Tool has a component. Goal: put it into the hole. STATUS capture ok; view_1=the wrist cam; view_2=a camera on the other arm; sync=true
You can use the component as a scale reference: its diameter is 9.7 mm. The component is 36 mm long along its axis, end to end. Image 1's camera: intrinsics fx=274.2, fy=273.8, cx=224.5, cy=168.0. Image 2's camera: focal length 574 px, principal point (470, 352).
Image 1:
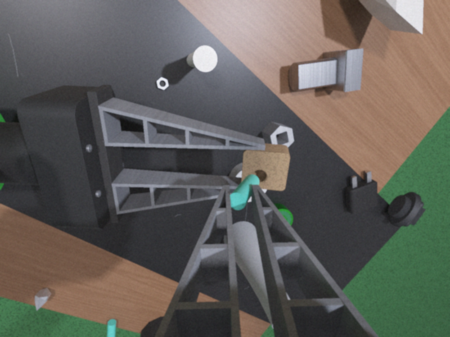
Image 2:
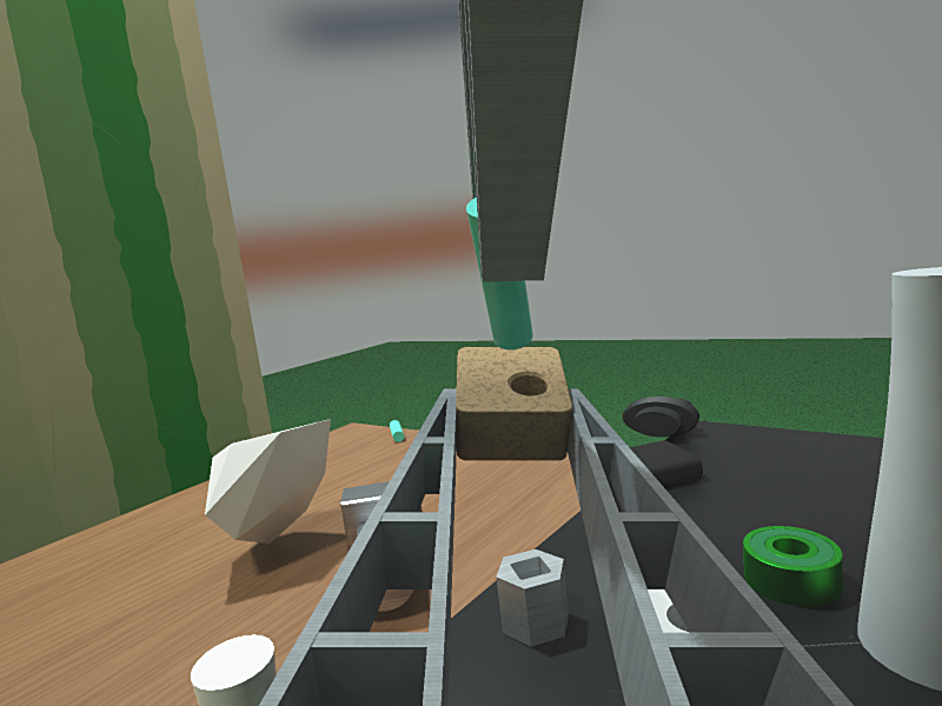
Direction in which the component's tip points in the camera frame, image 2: [0.18, 0.72, 0.67]
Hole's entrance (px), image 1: (259, 176)

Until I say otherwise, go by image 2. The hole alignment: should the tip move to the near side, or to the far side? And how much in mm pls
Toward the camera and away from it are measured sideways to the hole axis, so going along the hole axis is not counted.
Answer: Far side, 6 mm

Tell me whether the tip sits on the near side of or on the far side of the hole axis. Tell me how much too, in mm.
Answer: Near side, 6 mm
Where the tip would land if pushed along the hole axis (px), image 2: (510, 394)

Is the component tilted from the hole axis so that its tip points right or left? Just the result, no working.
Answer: Right

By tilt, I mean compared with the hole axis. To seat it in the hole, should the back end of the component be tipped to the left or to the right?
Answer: right
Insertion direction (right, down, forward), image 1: [0.12, -0.45, 0.89]
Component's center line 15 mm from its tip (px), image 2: (504, 287)
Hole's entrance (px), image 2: (529, 383)
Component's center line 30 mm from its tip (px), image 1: (239, 197)
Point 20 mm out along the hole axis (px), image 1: (258, 191)
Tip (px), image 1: (251, 181)
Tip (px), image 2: (513, 336)
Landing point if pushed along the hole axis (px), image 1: (252, 169)

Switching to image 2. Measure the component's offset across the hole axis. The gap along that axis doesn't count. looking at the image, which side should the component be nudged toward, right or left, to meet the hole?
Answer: right
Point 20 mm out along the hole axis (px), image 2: (533, 316)

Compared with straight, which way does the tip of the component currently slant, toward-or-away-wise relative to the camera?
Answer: Away from the camera

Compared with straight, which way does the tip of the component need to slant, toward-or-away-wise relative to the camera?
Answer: Toward the camera

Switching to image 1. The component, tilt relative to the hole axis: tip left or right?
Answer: Right
